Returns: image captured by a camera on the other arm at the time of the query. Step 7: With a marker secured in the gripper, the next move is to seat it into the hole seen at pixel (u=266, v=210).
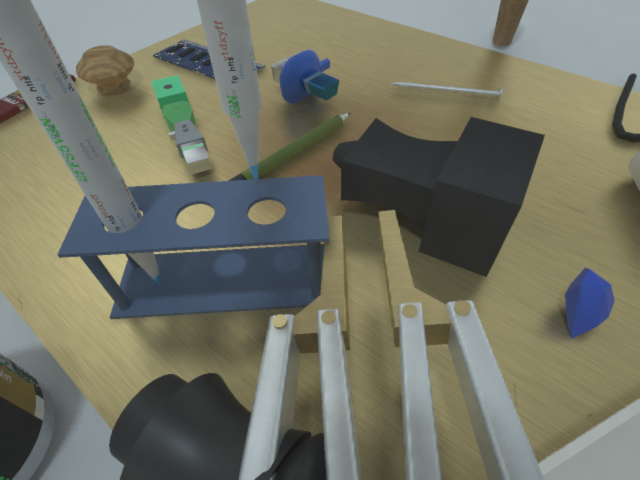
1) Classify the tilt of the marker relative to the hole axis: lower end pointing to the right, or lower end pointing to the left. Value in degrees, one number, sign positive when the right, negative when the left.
+0.1

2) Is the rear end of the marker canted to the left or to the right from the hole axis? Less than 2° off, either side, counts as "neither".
neither

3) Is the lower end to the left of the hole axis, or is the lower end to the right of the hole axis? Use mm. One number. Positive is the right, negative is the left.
-1.7

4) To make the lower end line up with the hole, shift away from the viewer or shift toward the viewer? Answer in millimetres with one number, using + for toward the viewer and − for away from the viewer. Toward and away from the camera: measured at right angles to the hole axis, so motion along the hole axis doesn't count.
+15.9
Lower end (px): (256, 178)
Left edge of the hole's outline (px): (247, 213)
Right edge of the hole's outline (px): (285, 206)
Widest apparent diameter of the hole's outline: 39 px
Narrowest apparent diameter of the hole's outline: 27 px
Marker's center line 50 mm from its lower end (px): (231, 50)
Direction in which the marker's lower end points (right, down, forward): [0.03, 0.64, 0.77]
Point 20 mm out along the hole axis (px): (259, 168)

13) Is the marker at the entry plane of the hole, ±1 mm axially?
No
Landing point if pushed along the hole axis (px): (257, 183)
